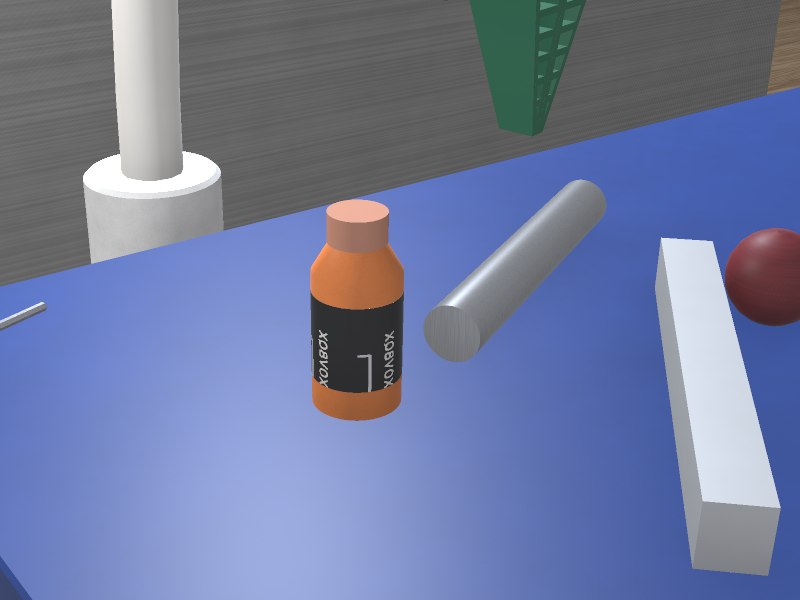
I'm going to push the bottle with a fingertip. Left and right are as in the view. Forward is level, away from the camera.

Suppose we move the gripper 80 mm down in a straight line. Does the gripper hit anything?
No.
